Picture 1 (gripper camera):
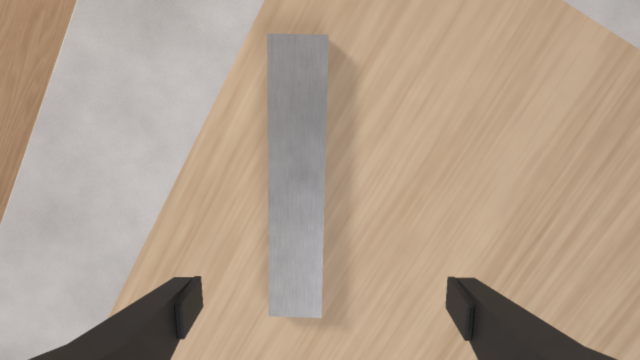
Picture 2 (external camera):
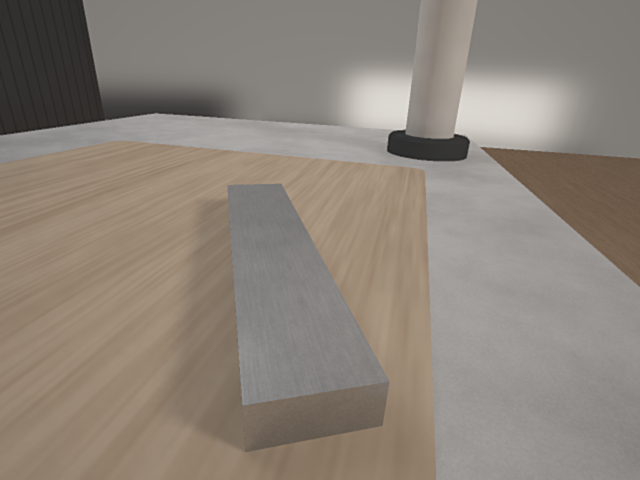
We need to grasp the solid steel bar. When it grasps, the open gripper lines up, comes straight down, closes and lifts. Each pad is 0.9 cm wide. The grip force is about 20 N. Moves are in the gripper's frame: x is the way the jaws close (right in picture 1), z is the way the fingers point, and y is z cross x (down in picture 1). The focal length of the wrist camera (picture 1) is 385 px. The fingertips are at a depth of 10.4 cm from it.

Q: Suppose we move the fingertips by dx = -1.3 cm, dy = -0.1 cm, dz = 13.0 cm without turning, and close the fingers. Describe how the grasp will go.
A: It's held firmly, and lifts cleanly.

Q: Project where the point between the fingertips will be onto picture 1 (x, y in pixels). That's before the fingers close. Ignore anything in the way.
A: (302, 184)

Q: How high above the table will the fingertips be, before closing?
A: 0.4 cm

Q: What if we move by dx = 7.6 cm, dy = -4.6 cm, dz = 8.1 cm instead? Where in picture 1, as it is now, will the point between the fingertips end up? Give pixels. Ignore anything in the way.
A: (491, 110)

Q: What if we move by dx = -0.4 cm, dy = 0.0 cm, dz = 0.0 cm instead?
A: (307, 291)

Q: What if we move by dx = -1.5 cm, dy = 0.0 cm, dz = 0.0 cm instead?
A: (270, 291)

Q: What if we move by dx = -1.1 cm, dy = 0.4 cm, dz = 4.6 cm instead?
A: (296, 242)
